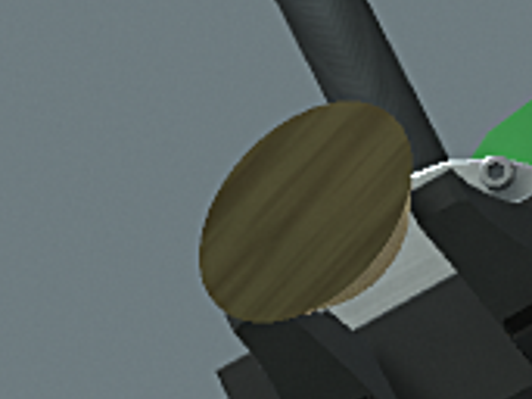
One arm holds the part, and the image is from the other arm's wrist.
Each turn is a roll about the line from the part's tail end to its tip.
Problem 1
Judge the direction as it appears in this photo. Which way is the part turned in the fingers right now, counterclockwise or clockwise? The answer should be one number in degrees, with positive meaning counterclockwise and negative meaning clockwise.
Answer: 18
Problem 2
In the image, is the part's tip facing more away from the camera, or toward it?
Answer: Toward
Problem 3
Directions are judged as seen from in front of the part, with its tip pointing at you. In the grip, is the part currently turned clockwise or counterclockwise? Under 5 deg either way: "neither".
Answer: Counterclockwise
